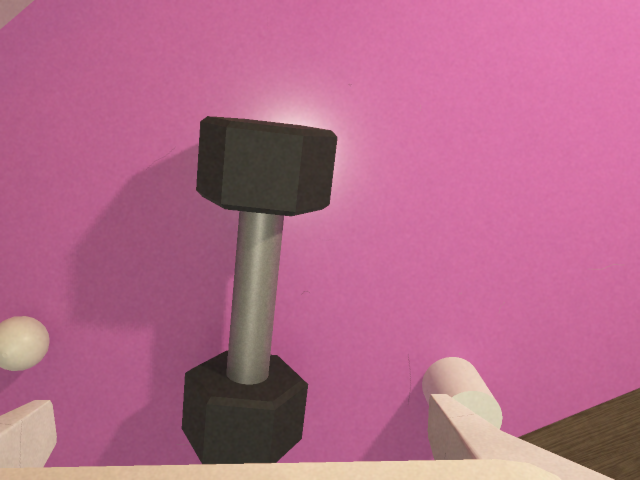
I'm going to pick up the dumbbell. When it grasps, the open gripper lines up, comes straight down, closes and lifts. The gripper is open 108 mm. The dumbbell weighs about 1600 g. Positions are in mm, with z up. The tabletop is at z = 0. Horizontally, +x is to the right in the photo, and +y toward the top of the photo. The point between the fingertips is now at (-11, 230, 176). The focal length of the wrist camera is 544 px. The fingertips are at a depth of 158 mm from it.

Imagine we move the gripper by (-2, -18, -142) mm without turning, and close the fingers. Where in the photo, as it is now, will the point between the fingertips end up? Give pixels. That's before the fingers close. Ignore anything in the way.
(270, 304)

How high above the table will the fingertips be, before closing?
34 mm

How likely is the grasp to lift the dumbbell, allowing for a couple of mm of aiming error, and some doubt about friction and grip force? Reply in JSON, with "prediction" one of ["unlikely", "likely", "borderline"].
{"prediction": "borderline"}
